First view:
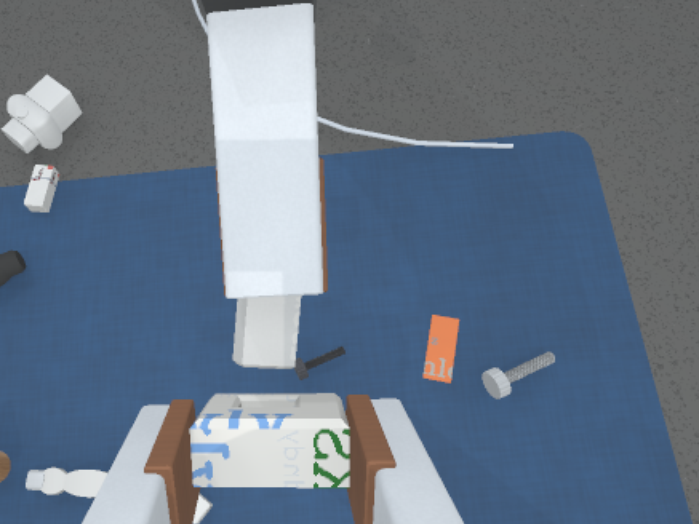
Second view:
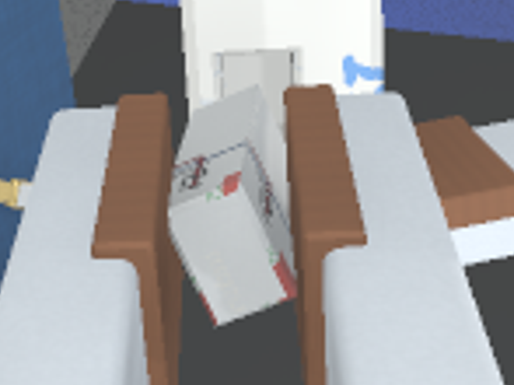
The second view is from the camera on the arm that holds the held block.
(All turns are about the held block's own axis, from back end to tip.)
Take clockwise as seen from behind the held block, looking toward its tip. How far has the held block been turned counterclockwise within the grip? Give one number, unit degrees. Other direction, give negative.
21.8
